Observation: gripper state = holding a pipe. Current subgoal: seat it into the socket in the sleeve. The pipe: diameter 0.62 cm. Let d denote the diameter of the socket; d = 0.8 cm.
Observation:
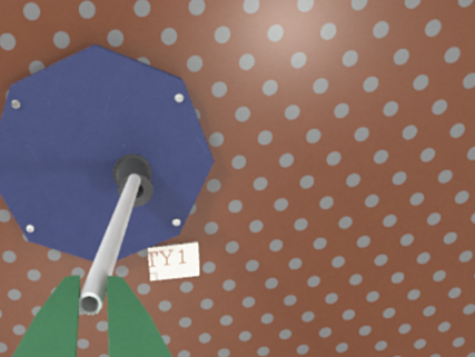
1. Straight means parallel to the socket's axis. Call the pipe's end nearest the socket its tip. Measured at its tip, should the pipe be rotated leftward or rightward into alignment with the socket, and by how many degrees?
Leftward, 7.6°
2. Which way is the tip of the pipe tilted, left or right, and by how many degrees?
Right, 7.6 degrees
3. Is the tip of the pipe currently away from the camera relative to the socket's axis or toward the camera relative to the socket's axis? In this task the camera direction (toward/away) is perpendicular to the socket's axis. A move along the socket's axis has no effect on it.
Toward
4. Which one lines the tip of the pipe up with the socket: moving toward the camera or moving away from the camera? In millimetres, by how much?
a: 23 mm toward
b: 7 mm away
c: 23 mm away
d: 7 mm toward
b
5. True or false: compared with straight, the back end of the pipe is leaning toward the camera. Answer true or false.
true
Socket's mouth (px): [135, 191]
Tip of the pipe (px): [134, 180]
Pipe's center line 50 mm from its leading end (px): [123, 209]
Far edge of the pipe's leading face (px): [135, 185]
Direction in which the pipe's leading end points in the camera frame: [0.12, -0.32, 0.94]
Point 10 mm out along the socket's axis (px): [137, 198]
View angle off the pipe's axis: 14.6°
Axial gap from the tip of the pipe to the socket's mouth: 4 mm
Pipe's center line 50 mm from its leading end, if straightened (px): [142, 221]
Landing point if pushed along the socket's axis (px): [133, 177]
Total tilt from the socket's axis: 10.7°
